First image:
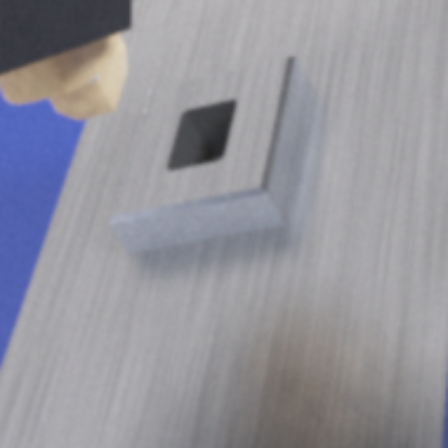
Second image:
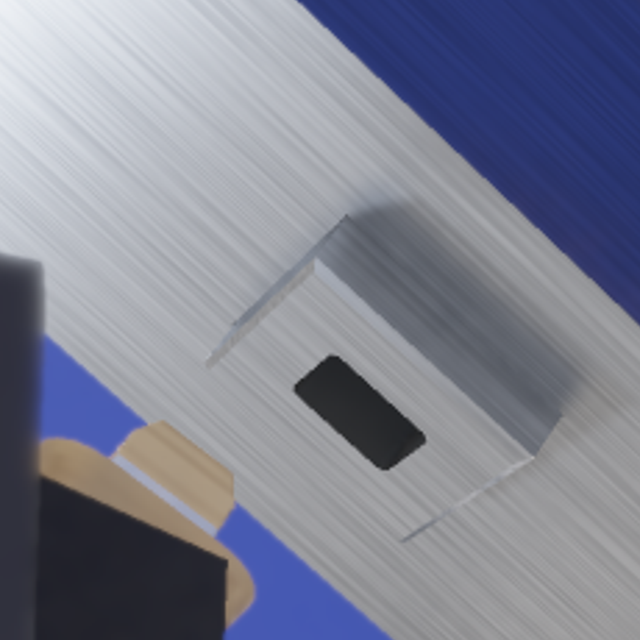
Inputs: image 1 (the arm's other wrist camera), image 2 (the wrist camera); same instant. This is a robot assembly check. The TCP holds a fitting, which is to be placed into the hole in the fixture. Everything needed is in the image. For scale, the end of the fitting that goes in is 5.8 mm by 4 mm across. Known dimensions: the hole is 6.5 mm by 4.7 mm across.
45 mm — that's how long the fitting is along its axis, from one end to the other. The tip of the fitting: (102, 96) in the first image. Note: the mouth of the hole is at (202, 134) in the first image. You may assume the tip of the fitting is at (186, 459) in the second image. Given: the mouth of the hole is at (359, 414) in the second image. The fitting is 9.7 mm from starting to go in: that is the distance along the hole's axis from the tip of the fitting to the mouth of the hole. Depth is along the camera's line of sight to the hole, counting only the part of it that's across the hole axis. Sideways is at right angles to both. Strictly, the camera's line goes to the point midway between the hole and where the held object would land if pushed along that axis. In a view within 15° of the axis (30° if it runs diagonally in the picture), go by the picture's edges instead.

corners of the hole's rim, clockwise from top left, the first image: (182, 110), (238, 97), (223, 160), (164, 172)
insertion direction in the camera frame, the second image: [0.51, -0.74, 0.43]
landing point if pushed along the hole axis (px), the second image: (290, 323)
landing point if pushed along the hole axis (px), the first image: (166, 194)

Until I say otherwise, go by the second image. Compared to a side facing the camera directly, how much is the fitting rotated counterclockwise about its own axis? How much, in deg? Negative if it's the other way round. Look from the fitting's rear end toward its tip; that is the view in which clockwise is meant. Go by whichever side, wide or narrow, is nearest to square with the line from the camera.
-5

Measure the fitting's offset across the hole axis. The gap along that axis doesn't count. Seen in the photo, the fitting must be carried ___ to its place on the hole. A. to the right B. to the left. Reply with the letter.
A

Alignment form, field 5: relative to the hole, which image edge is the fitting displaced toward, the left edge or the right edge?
Left edge

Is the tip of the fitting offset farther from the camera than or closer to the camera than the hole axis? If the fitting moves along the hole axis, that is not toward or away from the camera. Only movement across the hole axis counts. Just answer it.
closer

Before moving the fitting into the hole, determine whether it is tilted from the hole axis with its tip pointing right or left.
left

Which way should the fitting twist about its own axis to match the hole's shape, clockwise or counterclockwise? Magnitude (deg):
clockwise, 3°

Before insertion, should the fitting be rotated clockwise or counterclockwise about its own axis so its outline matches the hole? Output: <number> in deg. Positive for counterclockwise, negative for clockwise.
-3

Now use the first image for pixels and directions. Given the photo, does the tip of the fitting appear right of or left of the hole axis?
left

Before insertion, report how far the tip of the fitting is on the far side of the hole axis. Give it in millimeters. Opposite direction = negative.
-3.9

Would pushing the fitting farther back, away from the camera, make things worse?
No

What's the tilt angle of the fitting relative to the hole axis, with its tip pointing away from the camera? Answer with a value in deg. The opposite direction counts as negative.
-2
